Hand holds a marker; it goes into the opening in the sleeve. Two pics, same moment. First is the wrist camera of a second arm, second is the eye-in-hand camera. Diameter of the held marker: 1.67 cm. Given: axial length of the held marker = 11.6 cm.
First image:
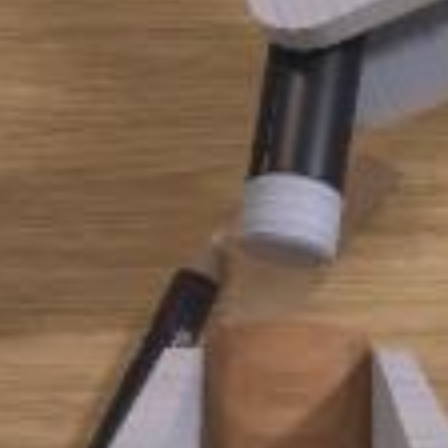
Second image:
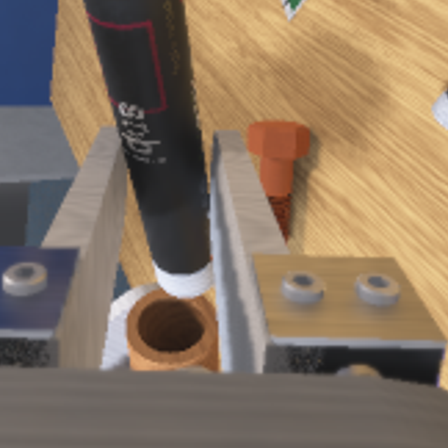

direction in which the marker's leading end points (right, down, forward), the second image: [0.10, 0.69, 0.72]
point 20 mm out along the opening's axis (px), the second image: x=167, y=274
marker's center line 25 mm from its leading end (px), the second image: x=176, y=215
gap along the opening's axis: 1.81 cm
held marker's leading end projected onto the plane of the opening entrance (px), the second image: x=190, y=314
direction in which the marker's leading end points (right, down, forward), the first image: [-0.14, 0.97, -0.17]
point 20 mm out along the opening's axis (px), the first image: x=289, y=229
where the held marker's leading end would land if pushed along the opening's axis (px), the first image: x=283, y=357
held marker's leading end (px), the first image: x=284, y=255
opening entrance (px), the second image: x=171, y=323

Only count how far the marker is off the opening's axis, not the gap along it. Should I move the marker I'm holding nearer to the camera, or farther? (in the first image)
I should move it nearer.
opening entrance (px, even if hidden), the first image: x=288, y=346

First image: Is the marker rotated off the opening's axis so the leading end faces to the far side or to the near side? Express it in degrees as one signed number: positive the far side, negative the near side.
7

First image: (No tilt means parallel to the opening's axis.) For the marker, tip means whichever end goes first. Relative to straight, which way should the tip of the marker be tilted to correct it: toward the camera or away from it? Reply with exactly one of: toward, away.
toward
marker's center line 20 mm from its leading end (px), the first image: x=301, y=143
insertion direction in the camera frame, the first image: [0.00, 0.96, -0.29]

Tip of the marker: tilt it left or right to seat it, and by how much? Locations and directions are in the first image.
Right by 8°

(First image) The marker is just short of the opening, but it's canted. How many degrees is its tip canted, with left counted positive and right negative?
+8°
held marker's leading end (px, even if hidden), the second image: x=187, y=271

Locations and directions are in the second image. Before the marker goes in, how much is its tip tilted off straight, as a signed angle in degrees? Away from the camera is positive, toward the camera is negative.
+10°

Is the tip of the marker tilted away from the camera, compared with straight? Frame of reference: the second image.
Yes
